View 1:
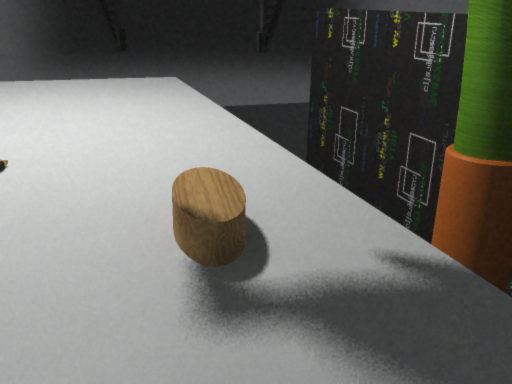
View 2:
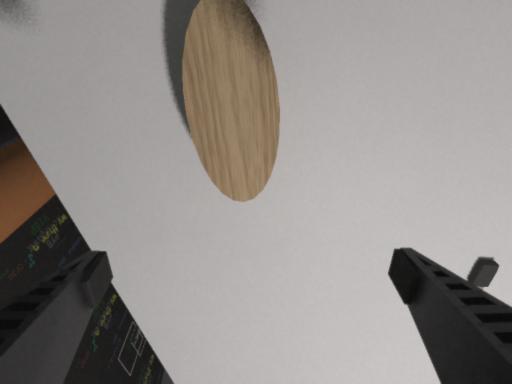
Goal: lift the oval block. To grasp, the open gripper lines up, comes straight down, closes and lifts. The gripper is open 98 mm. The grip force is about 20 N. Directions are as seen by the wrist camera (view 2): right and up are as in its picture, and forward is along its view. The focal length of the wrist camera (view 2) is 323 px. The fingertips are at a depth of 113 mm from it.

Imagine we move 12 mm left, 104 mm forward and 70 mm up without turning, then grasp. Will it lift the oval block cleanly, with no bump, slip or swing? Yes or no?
Yes

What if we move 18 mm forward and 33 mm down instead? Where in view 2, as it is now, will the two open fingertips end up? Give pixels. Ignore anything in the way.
[130, 336] and [372, 332]

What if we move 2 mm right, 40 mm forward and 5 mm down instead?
[153, 255] and [360, 253]

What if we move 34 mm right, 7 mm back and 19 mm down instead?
[205, 326] and [501, 322]
